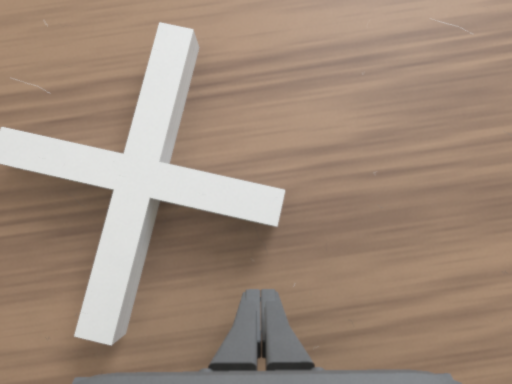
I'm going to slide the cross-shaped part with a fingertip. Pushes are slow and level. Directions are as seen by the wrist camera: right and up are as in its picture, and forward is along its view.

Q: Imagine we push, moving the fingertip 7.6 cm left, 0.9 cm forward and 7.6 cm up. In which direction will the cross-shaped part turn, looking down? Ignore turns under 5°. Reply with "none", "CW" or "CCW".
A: none
